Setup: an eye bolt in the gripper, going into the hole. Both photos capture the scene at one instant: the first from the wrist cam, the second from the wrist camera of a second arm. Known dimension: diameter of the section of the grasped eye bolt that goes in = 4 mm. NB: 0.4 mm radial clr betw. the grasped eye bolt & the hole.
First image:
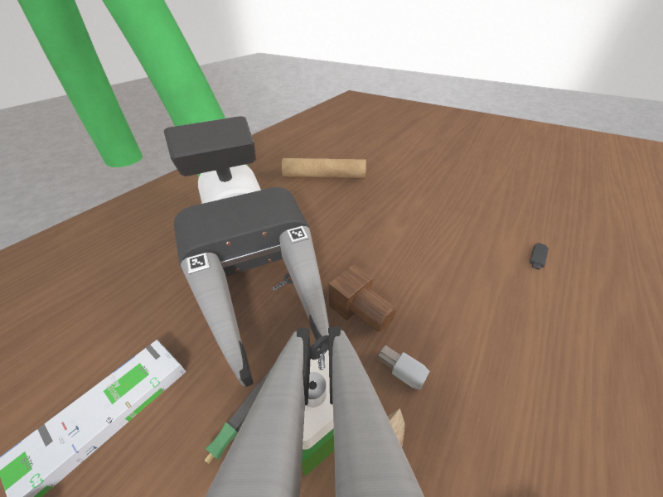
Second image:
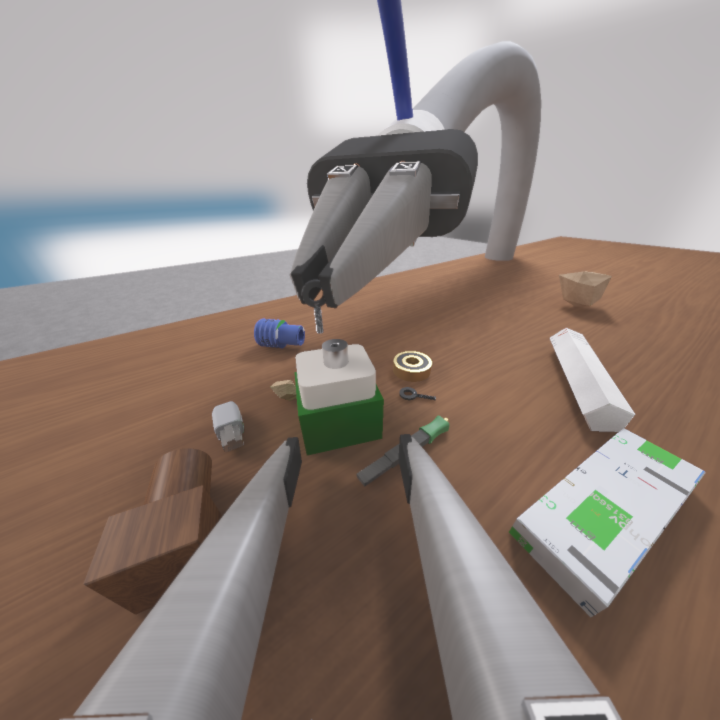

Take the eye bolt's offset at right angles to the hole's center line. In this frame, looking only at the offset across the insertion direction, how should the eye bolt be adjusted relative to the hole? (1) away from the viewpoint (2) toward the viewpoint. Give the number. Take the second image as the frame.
1
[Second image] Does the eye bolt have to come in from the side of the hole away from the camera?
No
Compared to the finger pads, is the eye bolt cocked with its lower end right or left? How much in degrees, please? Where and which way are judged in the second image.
0°
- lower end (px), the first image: (321, 367)
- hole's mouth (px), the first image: (312, 385)
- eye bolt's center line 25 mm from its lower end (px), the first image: (320, 344)
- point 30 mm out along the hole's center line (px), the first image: (309, 360)
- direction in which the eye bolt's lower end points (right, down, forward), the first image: [0.01, 0.74, 0.68]
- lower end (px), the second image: (320, 332)
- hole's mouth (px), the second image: (334, 345)
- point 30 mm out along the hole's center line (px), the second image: (330, 296)
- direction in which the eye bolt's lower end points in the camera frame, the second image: [0.02, 0.83, 0.56]
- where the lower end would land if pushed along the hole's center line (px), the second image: (322, 348)
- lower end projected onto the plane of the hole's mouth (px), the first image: (322, 375)
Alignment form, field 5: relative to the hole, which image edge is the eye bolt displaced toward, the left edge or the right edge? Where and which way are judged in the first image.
Right edge
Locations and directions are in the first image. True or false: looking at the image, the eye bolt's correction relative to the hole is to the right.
False
